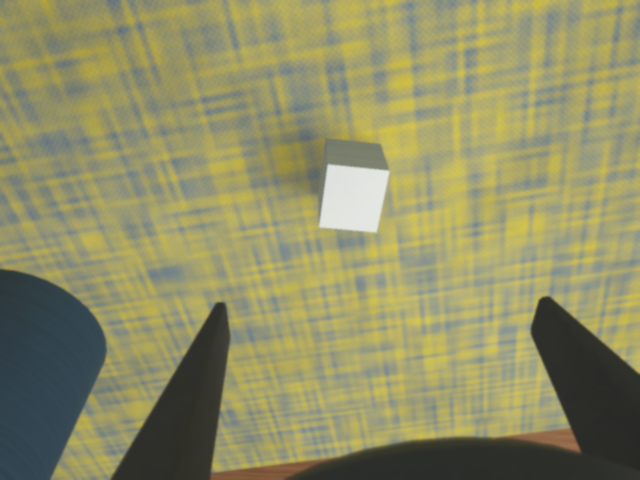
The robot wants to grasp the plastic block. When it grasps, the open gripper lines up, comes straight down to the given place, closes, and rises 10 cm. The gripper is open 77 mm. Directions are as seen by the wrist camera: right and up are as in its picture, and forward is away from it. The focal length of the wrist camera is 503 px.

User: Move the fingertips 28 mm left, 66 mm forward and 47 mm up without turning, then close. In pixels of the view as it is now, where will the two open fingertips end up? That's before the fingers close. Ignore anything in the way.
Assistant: [187, 170] and [389, 167]

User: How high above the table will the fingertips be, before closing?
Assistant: 7 mm

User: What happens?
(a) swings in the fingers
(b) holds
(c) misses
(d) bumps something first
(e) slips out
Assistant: b

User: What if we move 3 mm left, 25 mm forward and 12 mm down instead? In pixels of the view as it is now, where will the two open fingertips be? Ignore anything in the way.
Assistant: [234, 345] and [489, 341]

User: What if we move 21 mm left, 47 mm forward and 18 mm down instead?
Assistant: [192, 350] and [416, 346]

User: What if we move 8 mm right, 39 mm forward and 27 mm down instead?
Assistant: [273, 383] and [508, 378]

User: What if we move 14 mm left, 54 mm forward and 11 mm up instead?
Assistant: [216, 265] and [430, 262]

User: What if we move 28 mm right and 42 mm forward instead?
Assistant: [335, 300] and [564, 295]

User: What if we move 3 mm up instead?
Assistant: [228, 306] and [534, 300]
